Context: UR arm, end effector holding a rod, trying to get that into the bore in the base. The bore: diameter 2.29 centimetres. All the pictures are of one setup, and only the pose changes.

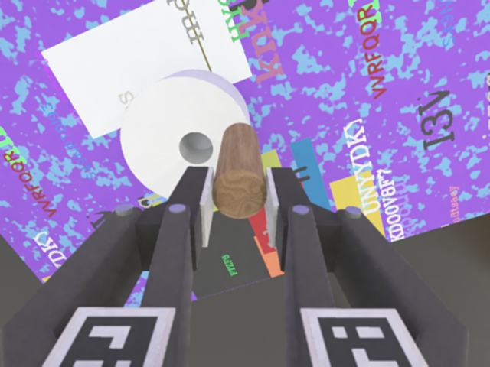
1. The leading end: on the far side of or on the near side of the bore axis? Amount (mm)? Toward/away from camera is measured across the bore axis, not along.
19 mm to the near side
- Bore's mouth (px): [196, 148]
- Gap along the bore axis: 18 mm

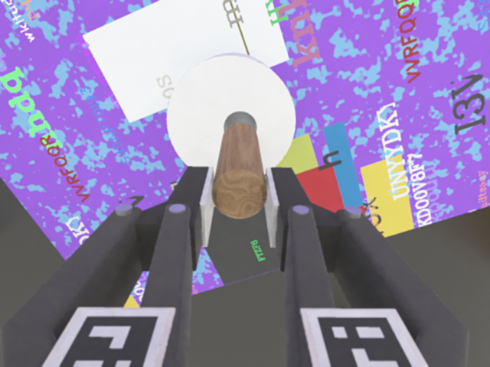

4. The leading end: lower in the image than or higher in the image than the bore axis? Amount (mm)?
0 mm
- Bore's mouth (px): [240, 128]

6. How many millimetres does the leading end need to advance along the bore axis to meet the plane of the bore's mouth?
Hard to tell from nearly end-on: about 16 to 39 mm. A side view would settle it.

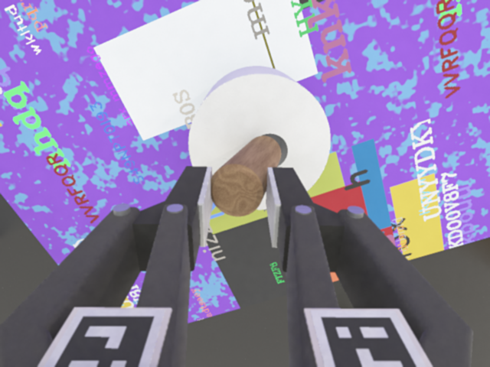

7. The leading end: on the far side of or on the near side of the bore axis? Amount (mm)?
1 mm to the near side
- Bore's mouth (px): [269, 151]
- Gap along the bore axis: 3 mm

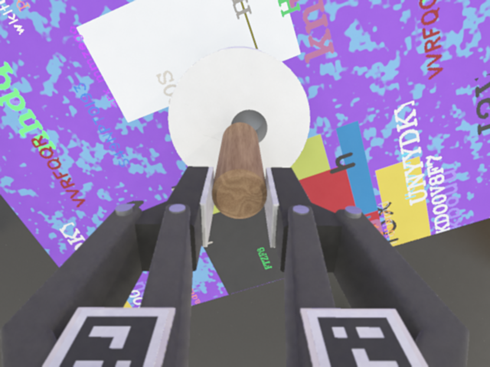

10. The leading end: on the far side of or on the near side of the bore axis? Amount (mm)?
5 mm to the far side
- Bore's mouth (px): [249, 128]

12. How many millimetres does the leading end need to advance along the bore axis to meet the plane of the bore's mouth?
Hard to tell from nearly end-on: about 0 to 19 mm. A side view would settle it.

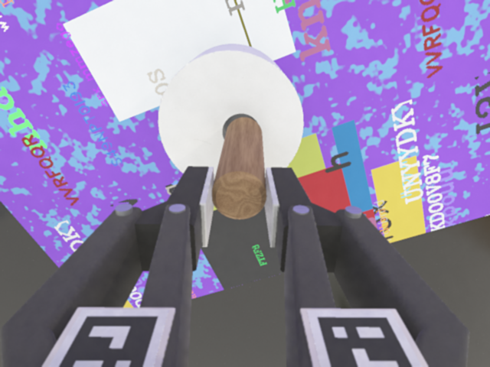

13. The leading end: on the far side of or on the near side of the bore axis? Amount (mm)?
0 mm
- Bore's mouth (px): [241, 132]
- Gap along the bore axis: 3 mm
